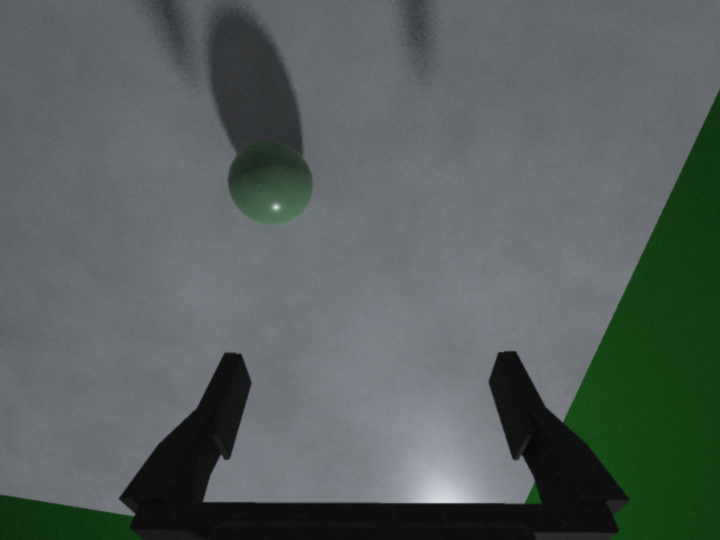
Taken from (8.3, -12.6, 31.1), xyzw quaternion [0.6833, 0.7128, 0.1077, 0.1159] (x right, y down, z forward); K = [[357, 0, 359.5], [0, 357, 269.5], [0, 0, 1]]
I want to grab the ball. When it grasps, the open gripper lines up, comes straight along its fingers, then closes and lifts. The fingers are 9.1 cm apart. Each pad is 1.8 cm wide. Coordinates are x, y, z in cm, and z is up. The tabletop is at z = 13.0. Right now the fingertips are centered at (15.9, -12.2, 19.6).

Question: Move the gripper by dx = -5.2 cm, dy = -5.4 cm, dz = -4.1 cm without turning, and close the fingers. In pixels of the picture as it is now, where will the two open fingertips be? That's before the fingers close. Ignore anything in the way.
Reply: (147, 207) and (354, 204)

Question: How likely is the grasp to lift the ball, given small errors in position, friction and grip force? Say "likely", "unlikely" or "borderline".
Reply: borderline
